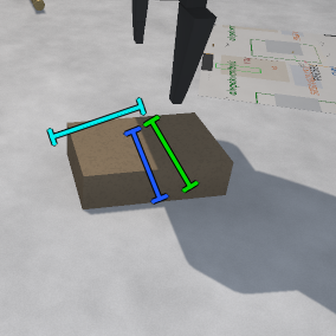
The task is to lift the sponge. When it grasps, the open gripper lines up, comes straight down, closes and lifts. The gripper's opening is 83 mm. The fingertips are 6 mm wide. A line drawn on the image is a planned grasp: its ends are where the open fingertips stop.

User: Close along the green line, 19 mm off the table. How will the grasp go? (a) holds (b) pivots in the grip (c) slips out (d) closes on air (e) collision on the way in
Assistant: a
